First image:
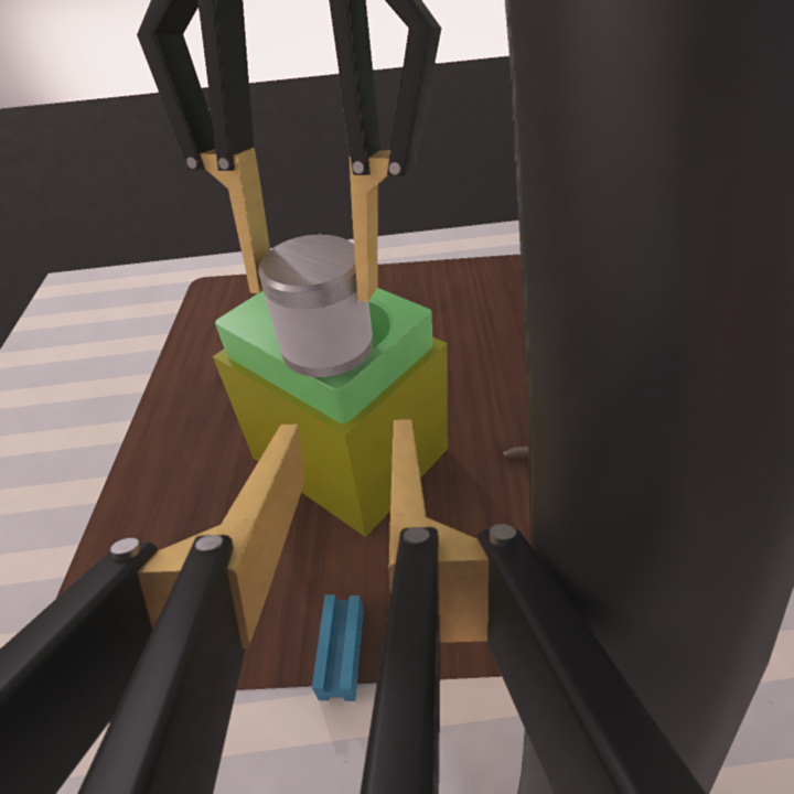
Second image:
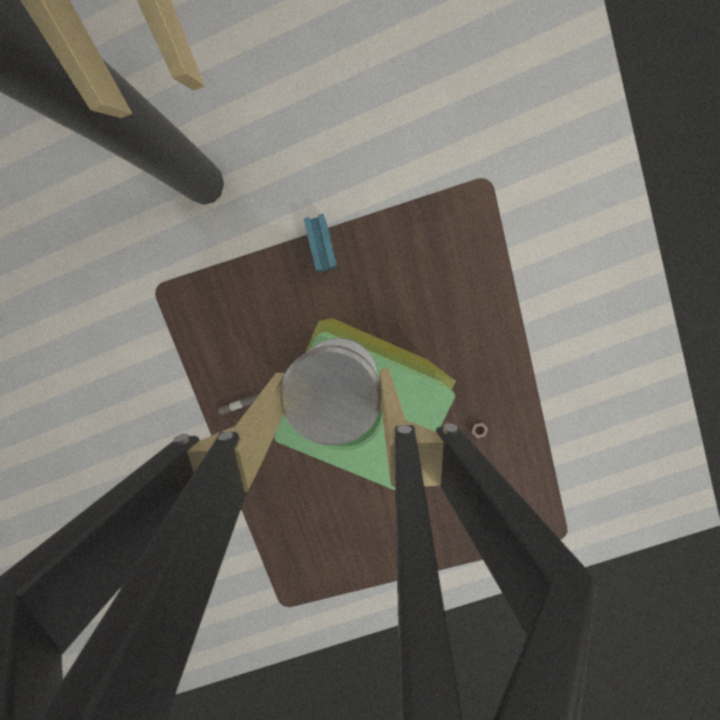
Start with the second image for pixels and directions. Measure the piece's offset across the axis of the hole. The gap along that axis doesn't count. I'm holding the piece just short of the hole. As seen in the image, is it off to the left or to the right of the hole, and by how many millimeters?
To the left, 8.4 mm

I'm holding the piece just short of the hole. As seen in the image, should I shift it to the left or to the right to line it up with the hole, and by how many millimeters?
To the right, 8.4 mm

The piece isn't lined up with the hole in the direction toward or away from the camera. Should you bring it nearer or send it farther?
Farther
